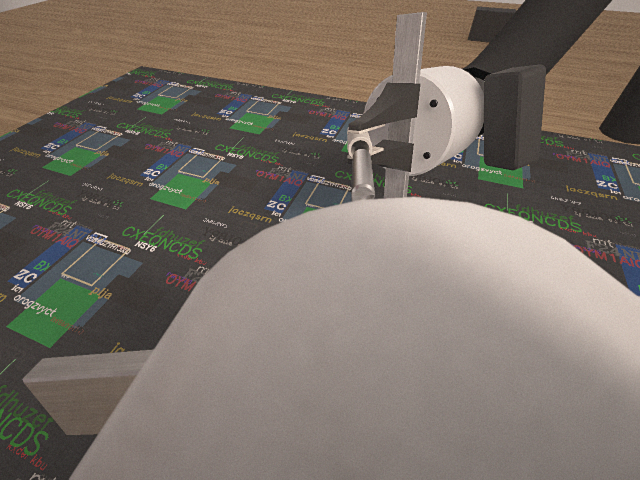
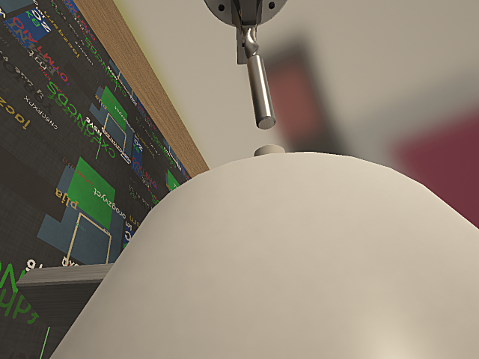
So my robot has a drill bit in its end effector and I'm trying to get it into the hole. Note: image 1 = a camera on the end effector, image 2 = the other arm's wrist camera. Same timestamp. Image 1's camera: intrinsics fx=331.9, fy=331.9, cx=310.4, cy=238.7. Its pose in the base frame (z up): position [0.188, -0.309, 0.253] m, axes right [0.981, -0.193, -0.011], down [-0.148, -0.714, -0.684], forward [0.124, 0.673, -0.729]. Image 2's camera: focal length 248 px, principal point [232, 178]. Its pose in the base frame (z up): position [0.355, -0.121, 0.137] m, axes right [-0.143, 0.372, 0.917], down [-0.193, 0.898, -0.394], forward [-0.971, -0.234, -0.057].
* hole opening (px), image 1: [360, 149]
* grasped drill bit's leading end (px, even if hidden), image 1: [361, 157]
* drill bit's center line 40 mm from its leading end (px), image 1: [362, 188]
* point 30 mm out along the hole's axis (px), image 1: [362, 164]
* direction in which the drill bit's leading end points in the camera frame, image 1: [0.11, -0.53, 0.84]
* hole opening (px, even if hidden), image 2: [269, 153]
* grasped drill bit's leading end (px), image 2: [266, 124]
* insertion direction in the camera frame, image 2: [0.02, 0.89, -0.46]
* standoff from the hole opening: 16.3 mm
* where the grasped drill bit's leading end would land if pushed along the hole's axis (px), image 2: [269, 152]
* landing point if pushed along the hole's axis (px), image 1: [360, 149]
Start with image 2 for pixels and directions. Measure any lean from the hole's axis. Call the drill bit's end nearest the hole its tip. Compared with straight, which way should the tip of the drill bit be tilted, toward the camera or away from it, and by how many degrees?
Away from the camera, 2°
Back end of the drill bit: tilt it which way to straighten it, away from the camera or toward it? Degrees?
Toward the camera, 2°
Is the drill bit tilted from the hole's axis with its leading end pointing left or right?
right
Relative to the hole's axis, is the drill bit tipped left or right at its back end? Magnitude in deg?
left, 3 degrees
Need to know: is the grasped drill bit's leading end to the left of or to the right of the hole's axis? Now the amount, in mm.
left, 0.1 mm
